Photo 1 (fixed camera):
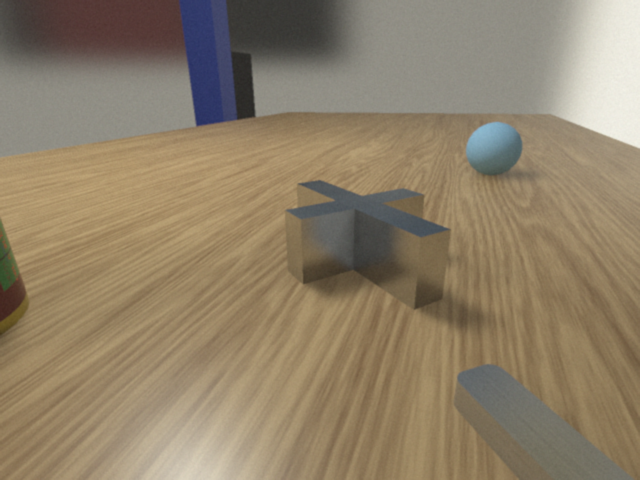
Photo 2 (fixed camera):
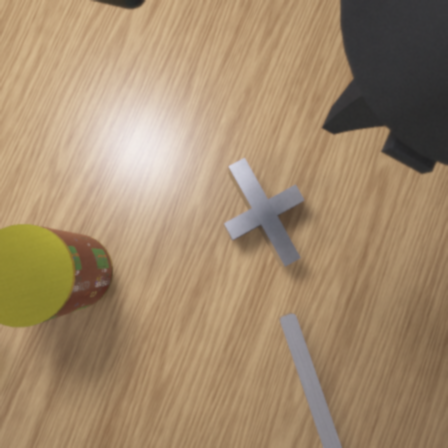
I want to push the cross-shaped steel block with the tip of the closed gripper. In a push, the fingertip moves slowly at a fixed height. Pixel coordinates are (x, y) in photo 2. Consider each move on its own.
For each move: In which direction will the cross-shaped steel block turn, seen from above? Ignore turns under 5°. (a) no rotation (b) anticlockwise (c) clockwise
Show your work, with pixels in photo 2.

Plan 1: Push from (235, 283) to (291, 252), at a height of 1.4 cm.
Center of mass: (262, 213)
Looking along the push, its line passes 4.5 cm right of the center of mass.
Pushing on the right turns it counterclockwise.
Answer: b

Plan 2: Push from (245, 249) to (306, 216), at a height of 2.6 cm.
Center of mass: (262, 213)
Looking along the push, its line passes 2.2 cm right of the center of mass.
Pushing on the right turns it counterclockwise.
Answer: b

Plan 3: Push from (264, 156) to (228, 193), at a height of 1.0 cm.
Center of mass: (262, 213)
Looking along the push, its line passes 3.8 cm right of the center of mass.
Pushing on the right turns it counterclockwise.
Answer: b

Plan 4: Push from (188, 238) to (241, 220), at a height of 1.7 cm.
Center of mass: (262, 213)
The line of the push goes through the center of mass.
That leaves almost no lever to turn it.
Answer: a

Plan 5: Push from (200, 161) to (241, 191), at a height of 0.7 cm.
Center of mass: (262, 213)
Looking along the push, its line passes 0.7 cm left of the center of mass.
Pushing on the left turns it clockwise.
Answer: c

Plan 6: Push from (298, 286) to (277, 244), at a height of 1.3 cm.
Center of mass: (262, 213)
Looking along the push, its line passes 0.1 cm right of the center of mass.
That leaves almost no lever to turn it.
Answer: a
